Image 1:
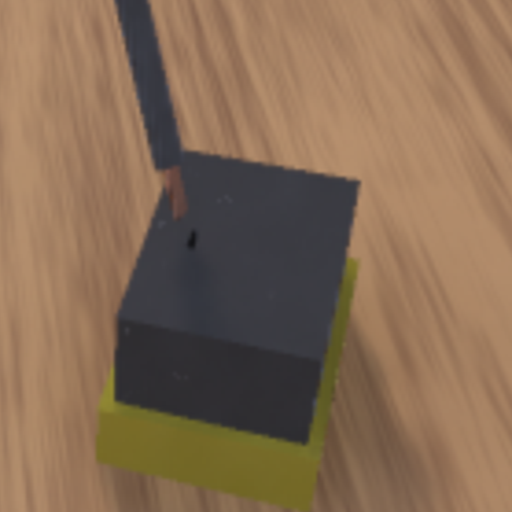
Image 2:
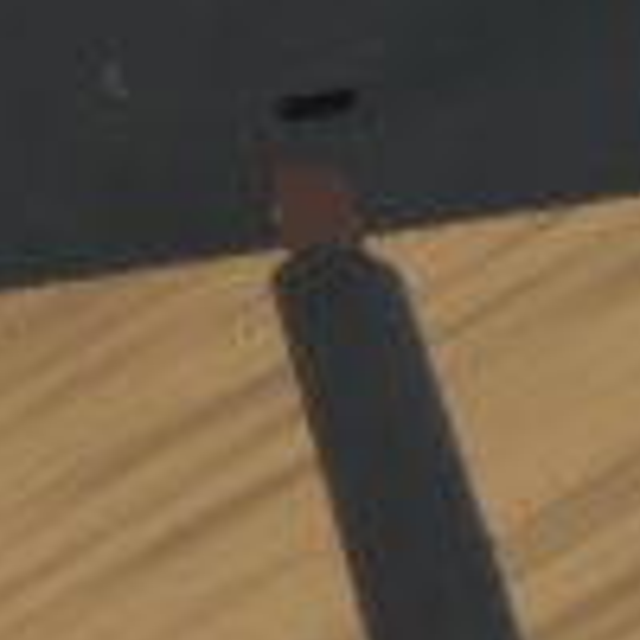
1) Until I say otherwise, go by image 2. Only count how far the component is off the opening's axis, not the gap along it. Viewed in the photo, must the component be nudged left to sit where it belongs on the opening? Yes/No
No
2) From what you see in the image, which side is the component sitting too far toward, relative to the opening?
The left
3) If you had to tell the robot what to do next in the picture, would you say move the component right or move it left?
I'd say move it right.
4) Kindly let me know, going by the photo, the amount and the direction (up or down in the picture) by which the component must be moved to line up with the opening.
Up, 2.5 mm
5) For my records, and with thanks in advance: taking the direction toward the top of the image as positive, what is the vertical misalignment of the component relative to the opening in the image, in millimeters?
-2.5 mm
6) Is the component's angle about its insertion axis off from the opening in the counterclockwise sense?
No.
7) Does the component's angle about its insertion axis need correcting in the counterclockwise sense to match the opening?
Yes.
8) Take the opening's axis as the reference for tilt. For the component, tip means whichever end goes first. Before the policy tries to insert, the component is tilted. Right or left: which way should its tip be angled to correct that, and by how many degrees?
Left, 10 degrees
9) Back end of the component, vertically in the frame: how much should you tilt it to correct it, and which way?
19°, up
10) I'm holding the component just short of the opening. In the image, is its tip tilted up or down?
Up
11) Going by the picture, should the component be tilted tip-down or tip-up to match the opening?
tip-down
